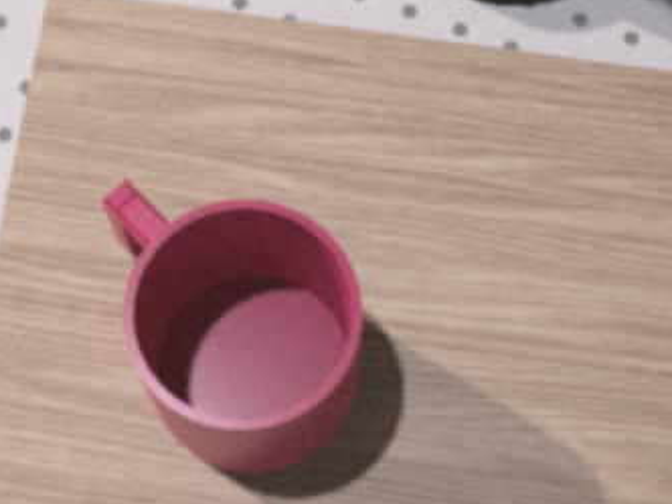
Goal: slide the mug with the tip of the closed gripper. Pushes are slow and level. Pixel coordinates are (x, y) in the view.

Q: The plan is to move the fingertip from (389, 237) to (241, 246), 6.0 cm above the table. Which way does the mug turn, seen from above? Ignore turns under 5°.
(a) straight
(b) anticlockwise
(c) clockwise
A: b

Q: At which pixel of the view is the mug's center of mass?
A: (238, 336)
